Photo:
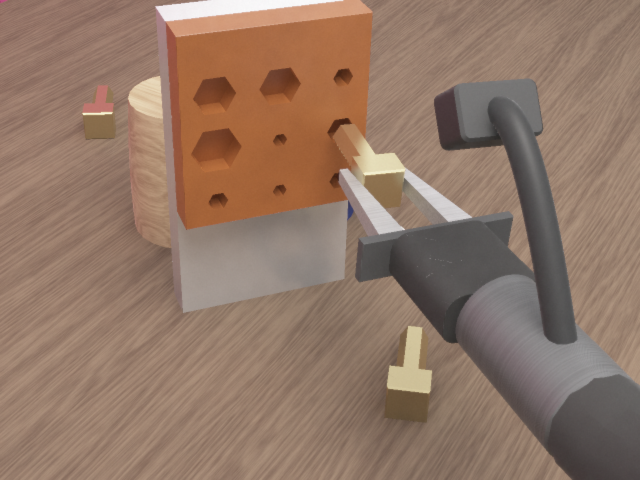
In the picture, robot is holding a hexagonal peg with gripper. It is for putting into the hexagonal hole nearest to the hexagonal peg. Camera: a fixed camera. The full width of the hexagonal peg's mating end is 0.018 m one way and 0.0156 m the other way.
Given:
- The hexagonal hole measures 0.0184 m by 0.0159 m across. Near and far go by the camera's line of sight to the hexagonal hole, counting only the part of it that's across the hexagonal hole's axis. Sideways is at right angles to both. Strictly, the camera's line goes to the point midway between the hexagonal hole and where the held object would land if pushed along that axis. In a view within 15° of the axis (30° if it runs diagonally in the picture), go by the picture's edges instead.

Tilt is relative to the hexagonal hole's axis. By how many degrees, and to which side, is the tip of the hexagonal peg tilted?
4° to the right

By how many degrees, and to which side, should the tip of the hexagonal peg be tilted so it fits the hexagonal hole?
4° to the left

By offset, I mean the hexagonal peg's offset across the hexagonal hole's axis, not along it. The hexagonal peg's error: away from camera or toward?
Away from the camera.

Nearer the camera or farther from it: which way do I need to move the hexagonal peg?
Nearer the camera.
